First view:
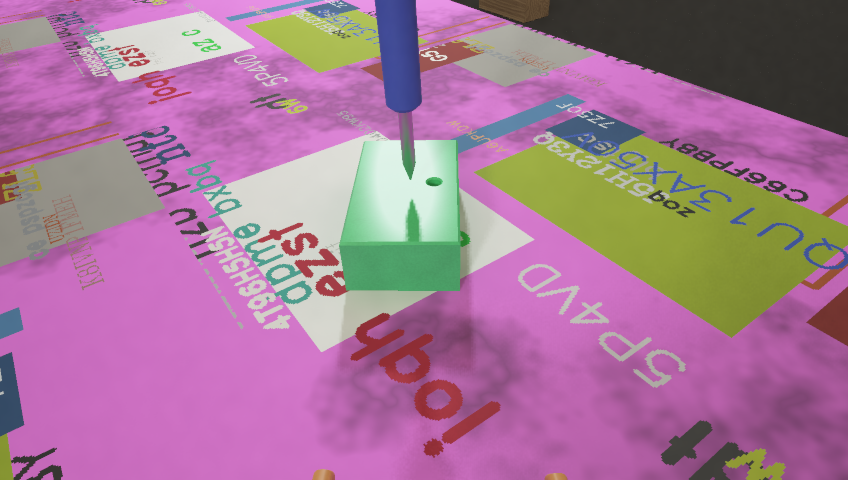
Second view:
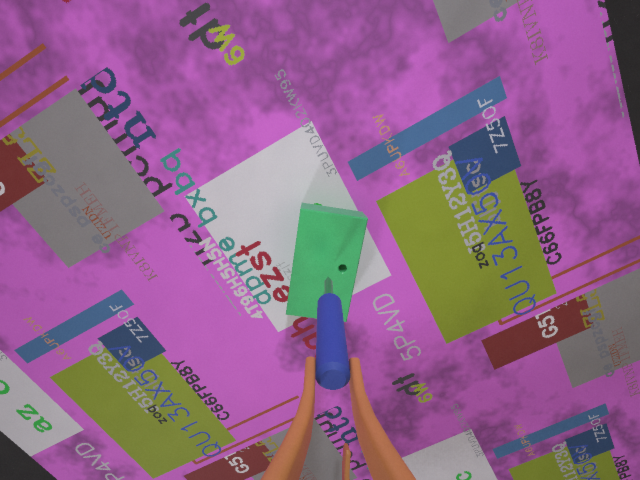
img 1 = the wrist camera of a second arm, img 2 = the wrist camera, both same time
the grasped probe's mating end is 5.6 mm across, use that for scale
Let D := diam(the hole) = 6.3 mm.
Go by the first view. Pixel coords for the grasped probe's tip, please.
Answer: (410, 179)
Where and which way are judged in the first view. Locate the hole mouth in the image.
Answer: (434, 181)
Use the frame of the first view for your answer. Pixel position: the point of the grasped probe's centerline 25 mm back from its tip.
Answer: (406, 127)
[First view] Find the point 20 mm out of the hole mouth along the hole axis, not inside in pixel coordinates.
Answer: (433, 141)
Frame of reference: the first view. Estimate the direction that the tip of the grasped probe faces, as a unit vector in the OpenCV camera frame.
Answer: [0.07, 0.76, 0.65]
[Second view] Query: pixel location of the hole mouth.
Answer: (342, 268)
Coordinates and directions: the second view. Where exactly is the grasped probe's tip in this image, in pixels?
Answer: (328, 277)
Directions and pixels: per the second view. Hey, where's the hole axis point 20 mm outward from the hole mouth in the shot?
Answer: (345, 280)
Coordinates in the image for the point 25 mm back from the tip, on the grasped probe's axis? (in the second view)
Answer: (328, 294)
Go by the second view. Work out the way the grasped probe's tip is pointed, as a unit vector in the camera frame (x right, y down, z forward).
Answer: [0.01, -0.31, 0.95]
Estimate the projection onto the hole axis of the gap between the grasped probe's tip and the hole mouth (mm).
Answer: 5
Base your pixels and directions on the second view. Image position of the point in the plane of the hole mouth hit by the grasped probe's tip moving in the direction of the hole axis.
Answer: (327, 274)
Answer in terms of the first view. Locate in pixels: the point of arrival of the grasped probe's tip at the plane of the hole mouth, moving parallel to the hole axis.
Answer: (411, 189)
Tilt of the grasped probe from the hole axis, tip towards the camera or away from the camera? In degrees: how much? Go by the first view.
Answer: 2 degrees away
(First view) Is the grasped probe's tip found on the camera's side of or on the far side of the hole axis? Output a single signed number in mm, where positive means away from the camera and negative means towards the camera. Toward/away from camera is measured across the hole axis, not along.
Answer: -5
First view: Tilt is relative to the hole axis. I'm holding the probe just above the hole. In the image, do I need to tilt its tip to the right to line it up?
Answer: No
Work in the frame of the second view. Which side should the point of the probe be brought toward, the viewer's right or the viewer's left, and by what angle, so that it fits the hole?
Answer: The viewer's left, 2°
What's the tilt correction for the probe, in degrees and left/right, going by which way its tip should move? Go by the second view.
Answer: 2° left
